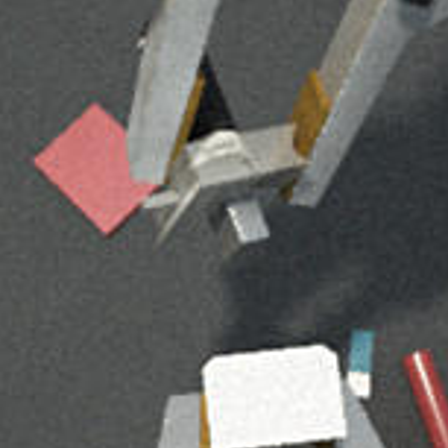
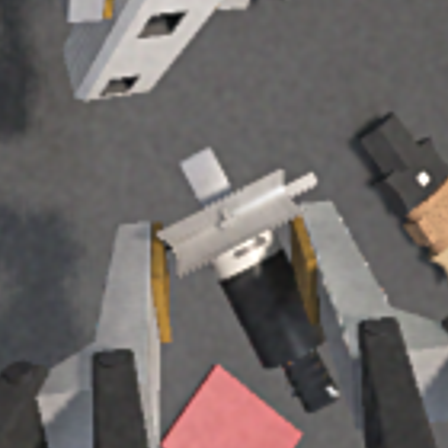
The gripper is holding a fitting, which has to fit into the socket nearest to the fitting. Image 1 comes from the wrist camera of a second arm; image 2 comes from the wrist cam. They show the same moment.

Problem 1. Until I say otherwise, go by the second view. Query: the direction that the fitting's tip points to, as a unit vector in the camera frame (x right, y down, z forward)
[-0.46, -0.89, -0.01]
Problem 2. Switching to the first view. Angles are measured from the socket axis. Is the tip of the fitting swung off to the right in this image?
Yes.
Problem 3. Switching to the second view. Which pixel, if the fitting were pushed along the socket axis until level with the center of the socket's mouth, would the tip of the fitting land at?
(161, 25)
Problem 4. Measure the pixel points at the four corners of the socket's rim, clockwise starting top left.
(152, 15), (186, 11), (170, 34), (137, 38)
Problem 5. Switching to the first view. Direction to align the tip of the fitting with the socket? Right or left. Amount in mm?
0.1 mm left
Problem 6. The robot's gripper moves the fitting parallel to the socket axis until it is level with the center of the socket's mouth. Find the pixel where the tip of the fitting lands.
(261, 375)
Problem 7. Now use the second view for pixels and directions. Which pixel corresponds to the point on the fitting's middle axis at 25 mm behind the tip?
(246, 256)
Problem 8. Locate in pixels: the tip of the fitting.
(194, 157)
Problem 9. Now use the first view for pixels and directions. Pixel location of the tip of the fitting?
(246, 249)
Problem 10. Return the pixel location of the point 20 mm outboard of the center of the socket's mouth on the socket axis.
(251, 293)
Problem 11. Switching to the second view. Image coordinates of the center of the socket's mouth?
(161, 25)
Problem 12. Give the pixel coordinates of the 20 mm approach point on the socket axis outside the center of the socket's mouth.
(183, 109)
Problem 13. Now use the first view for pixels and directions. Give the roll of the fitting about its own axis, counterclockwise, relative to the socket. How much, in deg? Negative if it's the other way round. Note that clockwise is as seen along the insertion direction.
21.5
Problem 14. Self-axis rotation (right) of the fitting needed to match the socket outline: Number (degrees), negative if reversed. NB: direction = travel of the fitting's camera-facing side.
-21.5
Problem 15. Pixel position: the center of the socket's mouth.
(261, 375)
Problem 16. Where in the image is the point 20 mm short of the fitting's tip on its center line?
(217, 174)
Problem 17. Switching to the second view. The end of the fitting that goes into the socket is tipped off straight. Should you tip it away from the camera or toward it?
away
